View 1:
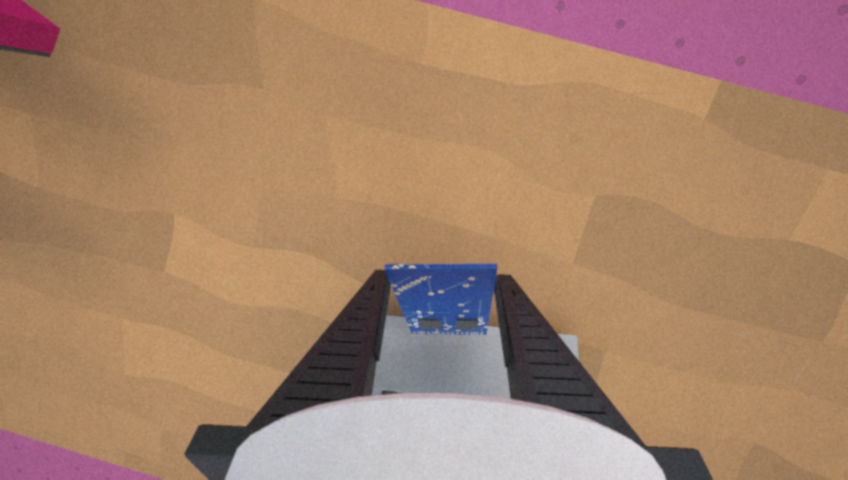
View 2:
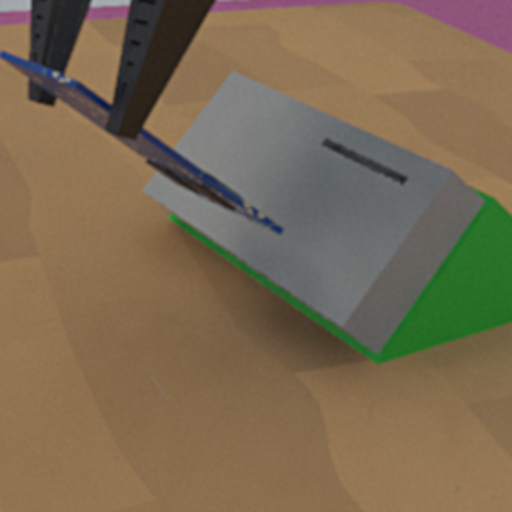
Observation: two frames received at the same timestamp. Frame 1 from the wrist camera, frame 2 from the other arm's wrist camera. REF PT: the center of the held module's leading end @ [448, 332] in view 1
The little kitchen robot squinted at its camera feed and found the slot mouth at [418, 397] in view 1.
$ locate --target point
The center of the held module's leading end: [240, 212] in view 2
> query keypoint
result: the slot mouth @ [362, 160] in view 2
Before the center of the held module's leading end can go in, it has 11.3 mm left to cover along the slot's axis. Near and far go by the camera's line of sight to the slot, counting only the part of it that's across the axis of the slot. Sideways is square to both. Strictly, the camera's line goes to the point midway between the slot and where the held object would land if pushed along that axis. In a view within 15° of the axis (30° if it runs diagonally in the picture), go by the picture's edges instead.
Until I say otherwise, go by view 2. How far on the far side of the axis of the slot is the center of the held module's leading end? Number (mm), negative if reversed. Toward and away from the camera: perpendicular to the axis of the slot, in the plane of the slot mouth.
7.0

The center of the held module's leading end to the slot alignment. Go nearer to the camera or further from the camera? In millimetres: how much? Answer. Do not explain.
7.0 mm nearer

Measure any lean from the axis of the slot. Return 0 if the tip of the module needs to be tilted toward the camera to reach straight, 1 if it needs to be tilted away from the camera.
0

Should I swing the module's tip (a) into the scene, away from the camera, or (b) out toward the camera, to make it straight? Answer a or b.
b

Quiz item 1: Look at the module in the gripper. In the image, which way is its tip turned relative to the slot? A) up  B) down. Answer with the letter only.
A

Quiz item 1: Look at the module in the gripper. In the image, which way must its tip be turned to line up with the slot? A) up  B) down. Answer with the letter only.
B

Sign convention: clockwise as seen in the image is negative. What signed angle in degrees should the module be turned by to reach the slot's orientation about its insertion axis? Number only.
-5

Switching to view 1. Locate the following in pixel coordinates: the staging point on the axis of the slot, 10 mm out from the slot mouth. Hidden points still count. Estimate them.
[417, 394]

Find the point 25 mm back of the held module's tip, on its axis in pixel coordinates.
[445, 312]

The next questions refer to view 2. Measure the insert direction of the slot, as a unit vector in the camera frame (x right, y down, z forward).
[0.58, 0.55, 0.60]

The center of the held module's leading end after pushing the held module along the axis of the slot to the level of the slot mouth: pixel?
[271, 237]

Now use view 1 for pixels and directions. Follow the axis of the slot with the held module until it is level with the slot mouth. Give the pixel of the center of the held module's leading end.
[448, 339]
